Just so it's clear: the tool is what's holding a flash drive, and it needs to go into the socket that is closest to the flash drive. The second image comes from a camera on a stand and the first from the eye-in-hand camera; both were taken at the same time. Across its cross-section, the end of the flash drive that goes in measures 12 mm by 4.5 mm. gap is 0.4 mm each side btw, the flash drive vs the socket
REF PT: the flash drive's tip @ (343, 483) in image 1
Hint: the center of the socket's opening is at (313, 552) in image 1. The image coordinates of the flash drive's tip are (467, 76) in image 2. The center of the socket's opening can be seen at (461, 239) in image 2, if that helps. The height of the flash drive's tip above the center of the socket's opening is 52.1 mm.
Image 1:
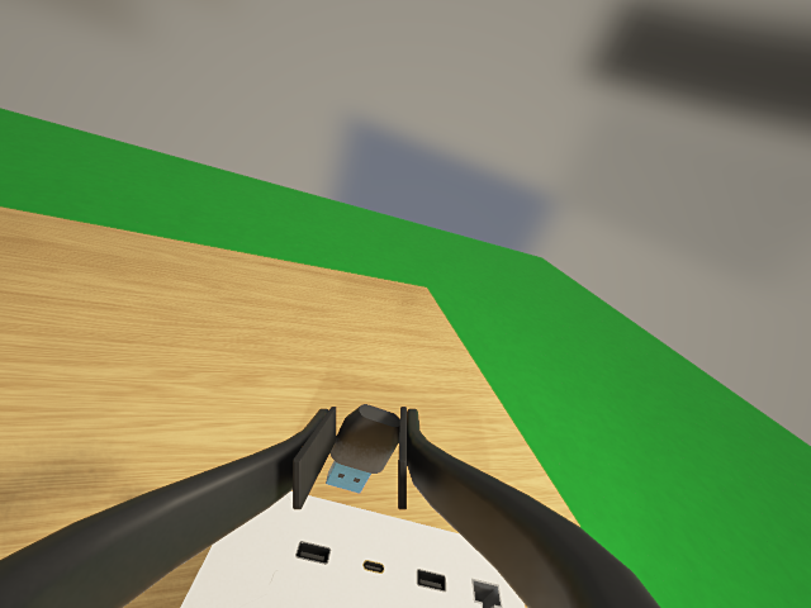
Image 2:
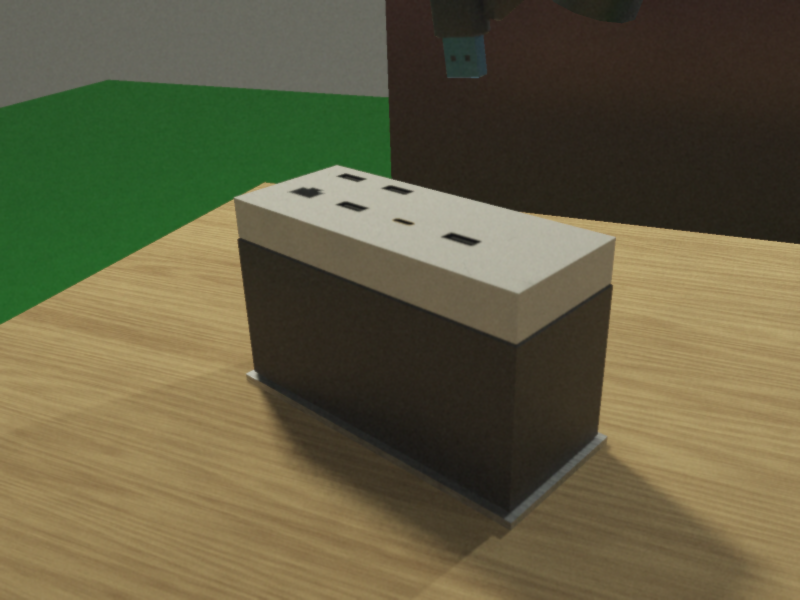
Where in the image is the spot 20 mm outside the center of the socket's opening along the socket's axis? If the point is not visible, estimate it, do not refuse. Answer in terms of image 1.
(324, 527)

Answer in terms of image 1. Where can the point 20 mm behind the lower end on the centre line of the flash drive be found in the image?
(366, 441)

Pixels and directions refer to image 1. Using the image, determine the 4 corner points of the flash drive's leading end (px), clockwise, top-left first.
(327, 472), (361, 481), (360, 494), (325, 484)

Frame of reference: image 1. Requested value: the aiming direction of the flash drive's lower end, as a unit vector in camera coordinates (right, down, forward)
[-0.41, 0.84, 0.35]

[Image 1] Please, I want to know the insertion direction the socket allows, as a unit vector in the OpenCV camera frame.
[-0.33, 0.83, 0.45]

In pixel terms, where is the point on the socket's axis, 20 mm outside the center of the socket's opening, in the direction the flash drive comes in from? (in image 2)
(461, 180)

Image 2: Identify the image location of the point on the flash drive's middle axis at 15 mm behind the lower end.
(461, 24)

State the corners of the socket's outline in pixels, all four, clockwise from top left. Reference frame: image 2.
(441, 237), (451, 232), (481, 241), (471, 246)

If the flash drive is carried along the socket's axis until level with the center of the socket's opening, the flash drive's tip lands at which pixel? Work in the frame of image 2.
(465, 237)

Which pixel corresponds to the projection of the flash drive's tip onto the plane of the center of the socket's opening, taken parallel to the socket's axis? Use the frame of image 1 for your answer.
(311, 558)

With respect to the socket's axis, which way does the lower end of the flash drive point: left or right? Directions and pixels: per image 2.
Right

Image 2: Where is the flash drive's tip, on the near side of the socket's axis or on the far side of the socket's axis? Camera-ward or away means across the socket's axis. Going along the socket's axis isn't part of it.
Far side

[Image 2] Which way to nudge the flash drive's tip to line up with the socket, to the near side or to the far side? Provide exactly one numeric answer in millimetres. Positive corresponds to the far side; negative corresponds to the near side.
-1.6

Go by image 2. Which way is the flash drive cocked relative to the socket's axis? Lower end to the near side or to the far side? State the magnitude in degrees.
1° to the far side

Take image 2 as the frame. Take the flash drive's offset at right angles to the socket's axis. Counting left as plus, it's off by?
-1.4 mm

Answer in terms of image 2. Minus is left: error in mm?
1.4 mm
